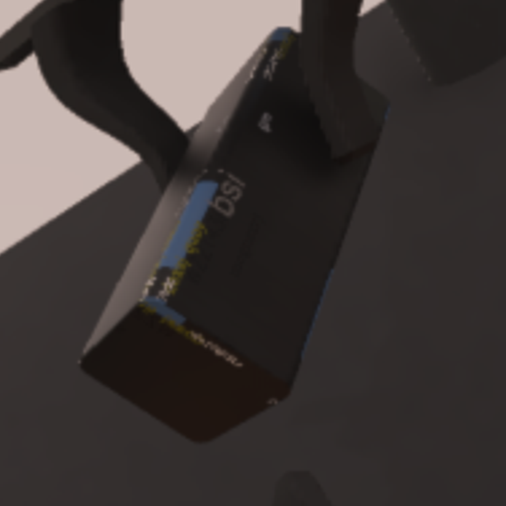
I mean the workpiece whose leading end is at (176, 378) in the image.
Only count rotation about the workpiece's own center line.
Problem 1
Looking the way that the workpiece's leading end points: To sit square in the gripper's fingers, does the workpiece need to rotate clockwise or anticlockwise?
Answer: anticlockwise
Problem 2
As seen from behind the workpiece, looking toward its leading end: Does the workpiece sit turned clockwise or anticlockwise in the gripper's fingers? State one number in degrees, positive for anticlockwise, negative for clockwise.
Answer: -19
